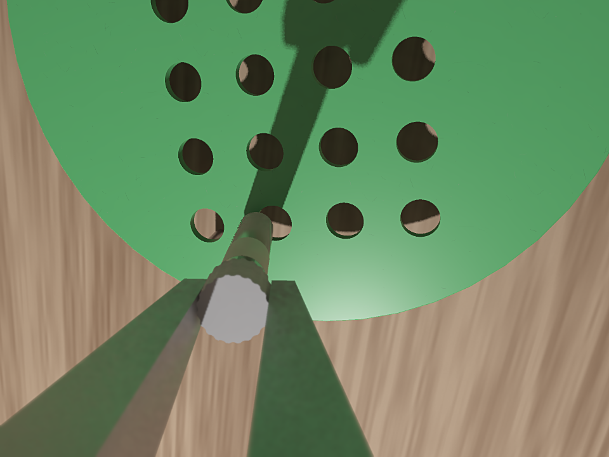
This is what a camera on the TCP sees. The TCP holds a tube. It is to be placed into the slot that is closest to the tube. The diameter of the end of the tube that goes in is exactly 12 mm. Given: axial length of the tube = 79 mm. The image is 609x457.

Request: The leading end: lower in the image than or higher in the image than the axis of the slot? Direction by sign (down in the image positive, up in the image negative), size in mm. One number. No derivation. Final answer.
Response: +1.4
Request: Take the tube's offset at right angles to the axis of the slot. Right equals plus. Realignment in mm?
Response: 5.5 mm
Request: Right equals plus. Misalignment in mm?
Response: -5.5 mm
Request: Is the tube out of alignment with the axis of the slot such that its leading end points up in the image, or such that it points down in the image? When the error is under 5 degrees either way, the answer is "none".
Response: down
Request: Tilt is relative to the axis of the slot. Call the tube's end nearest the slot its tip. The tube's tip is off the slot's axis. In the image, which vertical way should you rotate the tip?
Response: Up
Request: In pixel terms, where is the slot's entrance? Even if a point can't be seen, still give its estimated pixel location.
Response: (273, 223)
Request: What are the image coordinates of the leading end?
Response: (256, 228)
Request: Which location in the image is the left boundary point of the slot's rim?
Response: (256, 222)
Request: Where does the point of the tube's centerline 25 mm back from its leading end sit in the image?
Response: (251, 246)
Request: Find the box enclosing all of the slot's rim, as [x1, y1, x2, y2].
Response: [256, 205, 291, 240]
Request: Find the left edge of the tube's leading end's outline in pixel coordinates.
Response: (240, 228)
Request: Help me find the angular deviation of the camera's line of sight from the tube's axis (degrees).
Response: 13
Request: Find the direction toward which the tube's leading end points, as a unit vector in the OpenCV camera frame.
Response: [-0.03, -0.22, 0.98]
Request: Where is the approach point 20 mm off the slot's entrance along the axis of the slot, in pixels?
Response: (256, 243)
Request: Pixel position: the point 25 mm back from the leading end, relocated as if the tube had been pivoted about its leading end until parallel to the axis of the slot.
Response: (231, 255)
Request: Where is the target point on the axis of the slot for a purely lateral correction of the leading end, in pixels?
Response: (271, 226)
